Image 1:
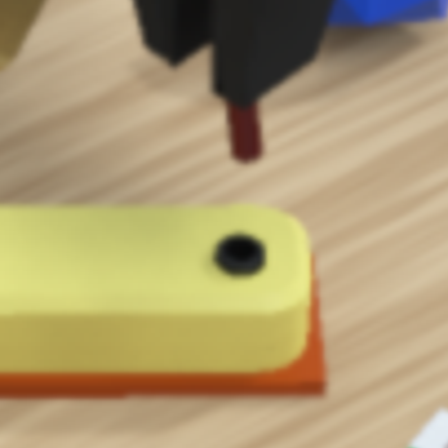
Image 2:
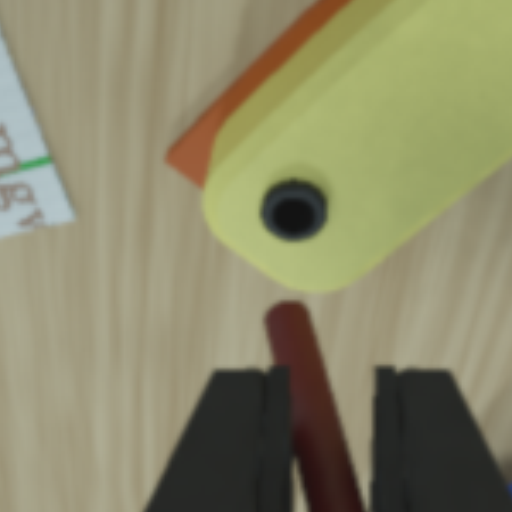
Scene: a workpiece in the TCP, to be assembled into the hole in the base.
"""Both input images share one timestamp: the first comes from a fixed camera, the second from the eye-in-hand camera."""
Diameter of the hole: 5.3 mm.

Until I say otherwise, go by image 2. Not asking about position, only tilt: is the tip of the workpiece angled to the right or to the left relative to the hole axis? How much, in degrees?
11° left
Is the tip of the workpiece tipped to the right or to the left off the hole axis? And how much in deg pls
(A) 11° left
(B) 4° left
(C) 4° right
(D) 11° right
A
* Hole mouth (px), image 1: (240, 249)
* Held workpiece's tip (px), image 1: (247, 153)
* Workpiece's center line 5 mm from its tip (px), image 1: (244, 125)
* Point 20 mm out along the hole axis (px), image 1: (247, 149)
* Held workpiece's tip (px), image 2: (287, 318)
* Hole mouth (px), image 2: (293, 216)
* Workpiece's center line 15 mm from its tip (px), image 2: (313, 422)
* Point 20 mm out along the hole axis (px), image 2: (287, 324)
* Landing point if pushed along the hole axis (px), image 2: (293, 216)
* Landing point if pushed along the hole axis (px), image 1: (241, 249)
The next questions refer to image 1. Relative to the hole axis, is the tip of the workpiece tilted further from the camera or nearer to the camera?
Nearer
